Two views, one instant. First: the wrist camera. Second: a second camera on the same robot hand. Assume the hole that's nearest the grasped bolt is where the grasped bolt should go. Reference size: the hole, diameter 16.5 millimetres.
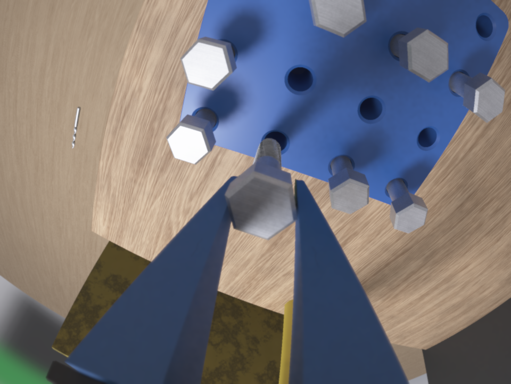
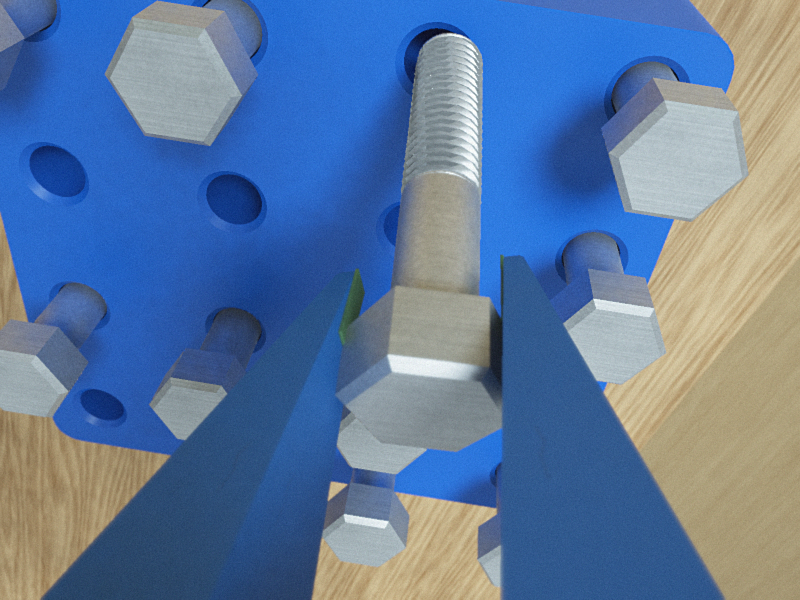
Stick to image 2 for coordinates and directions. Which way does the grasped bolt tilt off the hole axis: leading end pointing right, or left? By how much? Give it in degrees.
Left, 3 deg
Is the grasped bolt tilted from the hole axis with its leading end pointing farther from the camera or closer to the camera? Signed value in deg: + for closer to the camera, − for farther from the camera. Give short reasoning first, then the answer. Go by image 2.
If it were straight, the grasped bolt would be seen about 18° from end-on
It's seen about 32° from end-on
Its tail end leans 32 - 18 = 14° farther from the camera, so its leading end points closer to the camera
Final answer: 14
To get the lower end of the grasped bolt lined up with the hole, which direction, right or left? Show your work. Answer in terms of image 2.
Leading end at [449, 61], hole at [436, 64]
Gap along the axis ≈ 5.8 mm
Pushed straight in, it lands at [450, 54]
Its miss has a component of 12.2 px right
Scale that way ≈ 4.07 px/mm
Offset = 12.2 / 4.07 = 3.0 mm
Final answer: Left
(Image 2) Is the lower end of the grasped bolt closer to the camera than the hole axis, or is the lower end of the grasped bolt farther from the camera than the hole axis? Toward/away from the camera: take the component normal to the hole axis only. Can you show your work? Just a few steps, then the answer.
Image 2: leading end at [449, 61], hole at [436, 64]
Image 1: leading end at [269, 149], hole at [275, 143]
Let g be the gap along the axis, d the offset away from image 2's camera, and s the offset to the right in image 2
s ≈ 3.0 mm
In image 2 it looks -1.3 mm out along the axis: 0.32 g + 0.95 d - 0.02 s = -1.3
In image 1 it looks 4.6 mm out along the axis: 0.44 g - 0.86 d - 0.24 s = 4.6
Solving: g = 5.8 mm, d = -3.2 mm
Final answer: Closer
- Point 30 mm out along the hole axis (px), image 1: [273, 164]
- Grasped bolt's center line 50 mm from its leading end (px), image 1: [266, 171]
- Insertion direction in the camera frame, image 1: [0.11, -0.59, 0.80]
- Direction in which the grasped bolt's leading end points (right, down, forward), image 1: [0.08, -0.38, 0.92]
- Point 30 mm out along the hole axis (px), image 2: [427, 111]
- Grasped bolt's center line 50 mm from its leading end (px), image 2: [440, 207]
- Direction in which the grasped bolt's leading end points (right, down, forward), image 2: [0.08, -0.77, 0.63]
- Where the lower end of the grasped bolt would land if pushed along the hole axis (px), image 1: [269, 145]
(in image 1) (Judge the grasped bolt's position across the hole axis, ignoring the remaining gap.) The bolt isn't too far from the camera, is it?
Yes, it is.
